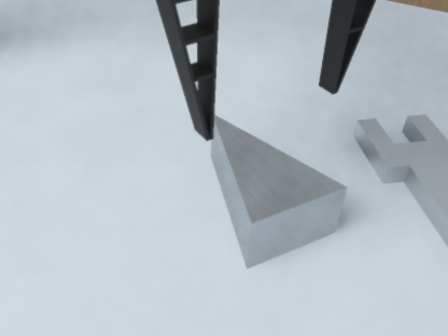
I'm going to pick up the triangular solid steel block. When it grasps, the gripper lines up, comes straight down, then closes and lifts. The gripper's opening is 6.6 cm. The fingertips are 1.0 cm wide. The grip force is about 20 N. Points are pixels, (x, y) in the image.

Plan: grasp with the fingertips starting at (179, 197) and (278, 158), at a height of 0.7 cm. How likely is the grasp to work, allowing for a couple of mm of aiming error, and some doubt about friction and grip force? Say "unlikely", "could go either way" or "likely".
could go either way
